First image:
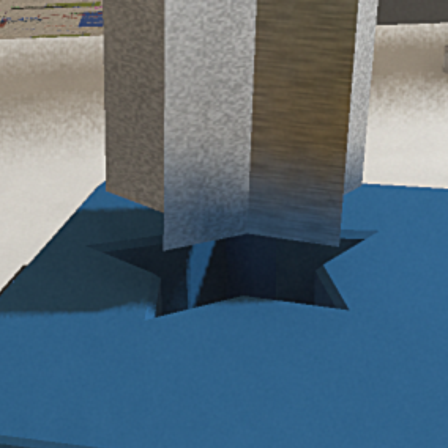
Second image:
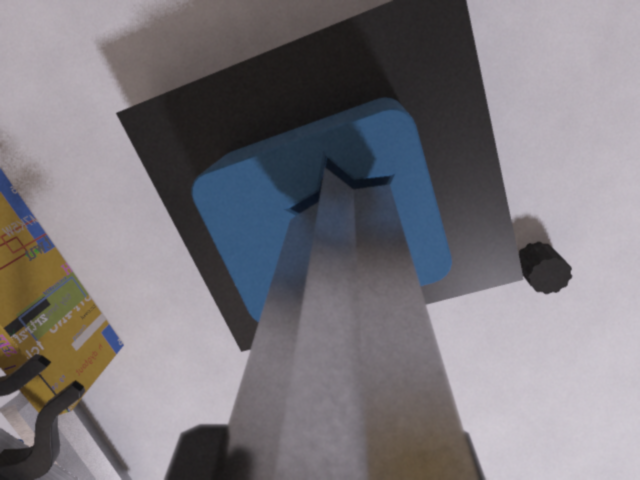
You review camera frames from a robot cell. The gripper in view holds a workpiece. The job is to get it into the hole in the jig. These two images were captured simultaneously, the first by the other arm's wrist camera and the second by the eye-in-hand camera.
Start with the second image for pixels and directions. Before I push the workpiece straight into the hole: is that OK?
Yes. It's lined up and straight, so push it straight in.
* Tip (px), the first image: (238, 203)
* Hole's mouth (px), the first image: (235, 257)
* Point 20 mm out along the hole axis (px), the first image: (234, 123)
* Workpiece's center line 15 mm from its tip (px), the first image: (242, 99)
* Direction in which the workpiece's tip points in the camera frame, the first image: [0.02, 0.87, 0.50]
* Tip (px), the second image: (344, 217)
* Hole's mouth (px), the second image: (344, 208)
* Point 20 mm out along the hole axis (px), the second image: (342, 229)
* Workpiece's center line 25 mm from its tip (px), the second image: (344, 249)
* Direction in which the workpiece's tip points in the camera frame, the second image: [0.04, -0.43, 0.90]
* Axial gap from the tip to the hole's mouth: 8.2 mm
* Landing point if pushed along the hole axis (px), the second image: (345, 209)
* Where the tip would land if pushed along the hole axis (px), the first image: (238, 256)
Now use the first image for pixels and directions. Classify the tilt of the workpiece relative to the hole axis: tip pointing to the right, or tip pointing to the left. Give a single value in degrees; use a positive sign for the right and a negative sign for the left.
-2
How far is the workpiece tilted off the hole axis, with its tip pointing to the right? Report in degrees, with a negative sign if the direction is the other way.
-2
